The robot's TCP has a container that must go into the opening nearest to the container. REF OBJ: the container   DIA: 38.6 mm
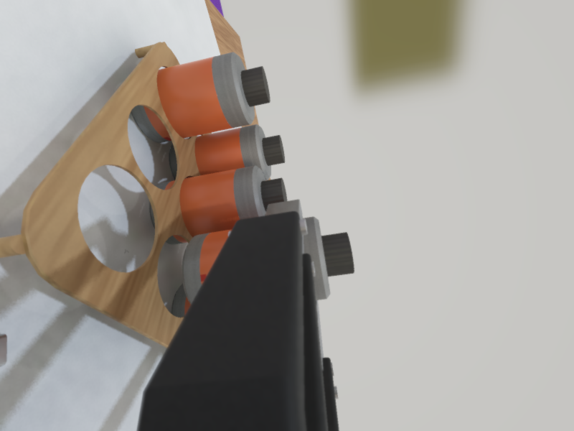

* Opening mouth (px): [182, 274]
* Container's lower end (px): [199, 273]
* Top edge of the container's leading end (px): [197, 239]
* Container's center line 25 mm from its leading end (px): [248, 266]
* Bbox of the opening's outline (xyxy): [157, 234, 200, 317]
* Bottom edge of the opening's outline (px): [185, 316]
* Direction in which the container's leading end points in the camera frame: [-0.98, 0.16, 0.12]
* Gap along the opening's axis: 9 mm
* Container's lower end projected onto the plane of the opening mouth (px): [182, 276]
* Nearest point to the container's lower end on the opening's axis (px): [199, 272]
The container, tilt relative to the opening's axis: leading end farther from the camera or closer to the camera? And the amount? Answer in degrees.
0 degrees
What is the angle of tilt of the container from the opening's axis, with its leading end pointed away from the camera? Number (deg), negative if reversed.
0
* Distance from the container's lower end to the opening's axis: 1 mm
